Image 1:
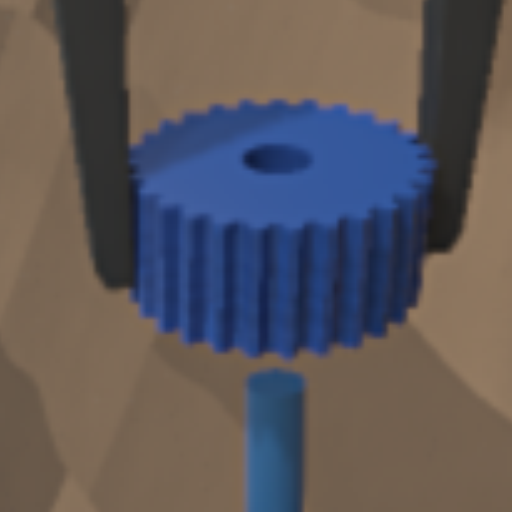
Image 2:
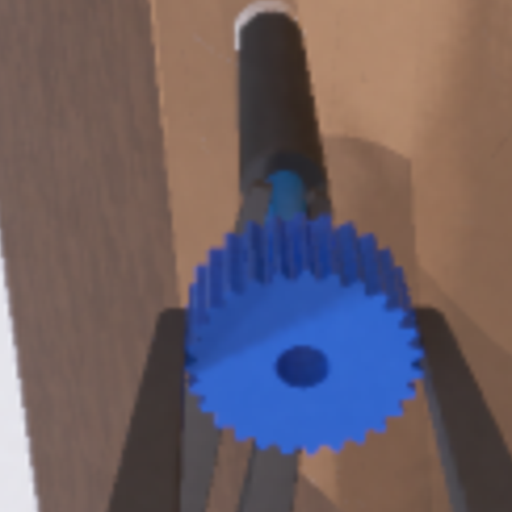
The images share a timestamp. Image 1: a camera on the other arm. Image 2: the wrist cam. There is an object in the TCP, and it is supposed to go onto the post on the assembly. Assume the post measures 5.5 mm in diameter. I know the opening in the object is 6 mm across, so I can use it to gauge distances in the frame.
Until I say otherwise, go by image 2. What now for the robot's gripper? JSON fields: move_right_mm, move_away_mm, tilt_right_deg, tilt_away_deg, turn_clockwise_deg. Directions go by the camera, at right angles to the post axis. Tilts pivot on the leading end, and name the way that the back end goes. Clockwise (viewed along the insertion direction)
{"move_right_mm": -0.2, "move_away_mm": 1.6, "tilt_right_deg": 0, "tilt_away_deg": -6, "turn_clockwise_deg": 0}
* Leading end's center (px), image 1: (272, 282)
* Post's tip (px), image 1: (275, 382)
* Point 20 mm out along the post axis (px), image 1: (277, 173)
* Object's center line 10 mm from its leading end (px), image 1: (276, 180)
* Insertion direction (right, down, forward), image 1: [0.08, 0.88, 0.47]
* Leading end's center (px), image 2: (297, 303)
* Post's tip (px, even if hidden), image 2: (293, 278)
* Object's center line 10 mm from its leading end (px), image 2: (301, 355)
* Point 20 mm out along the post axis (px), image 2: (301, 363)
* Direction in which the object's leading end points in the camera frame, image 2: [0.11, -0.50, 0.86]
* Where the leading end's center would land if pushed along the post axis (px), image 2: (293, 267)
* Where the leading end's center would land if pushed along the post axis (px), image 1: (271, 374)
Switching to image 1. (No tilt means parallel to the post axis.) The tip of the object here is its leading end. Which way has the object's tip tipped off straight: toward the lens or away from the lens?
Away from the lens, by 6°.
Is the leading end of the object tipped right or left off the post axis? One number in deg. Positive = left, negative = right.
2
